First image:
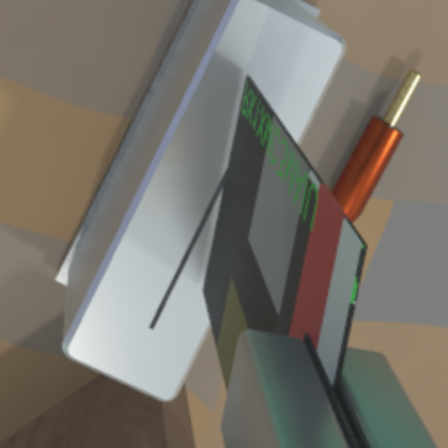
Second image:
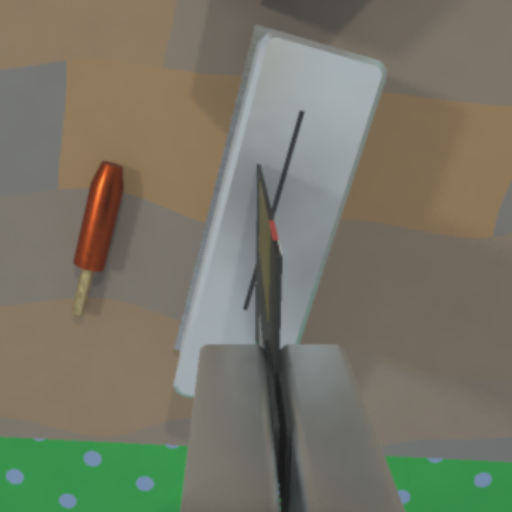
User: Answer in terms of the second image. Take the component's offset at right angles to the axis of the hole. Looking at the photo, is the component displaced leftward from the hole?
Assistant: Yes
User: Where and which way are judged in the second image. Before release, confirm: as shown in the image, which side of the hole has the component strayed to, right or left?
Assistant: Left
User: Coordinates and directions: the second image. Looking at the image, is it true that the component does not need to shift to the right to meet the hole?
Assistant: No
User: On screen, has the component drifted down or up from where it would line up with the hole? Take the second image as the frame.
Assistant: Down
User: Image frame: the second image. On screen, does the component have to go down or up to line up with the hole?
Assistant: Up
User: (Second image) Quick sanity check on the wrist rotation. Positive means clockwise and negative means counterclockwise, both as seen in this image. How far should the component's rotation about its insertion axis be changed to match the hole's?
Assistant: 15°
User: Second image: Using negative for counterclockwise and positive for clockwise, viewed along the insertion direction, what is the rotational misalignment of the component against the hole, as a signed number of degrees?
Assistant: -15°
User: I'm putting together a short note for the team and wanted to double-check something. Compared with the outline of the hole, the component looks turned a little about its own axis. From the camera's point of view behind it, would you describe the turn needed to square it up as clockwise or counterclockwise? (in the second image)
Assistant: Clockwise
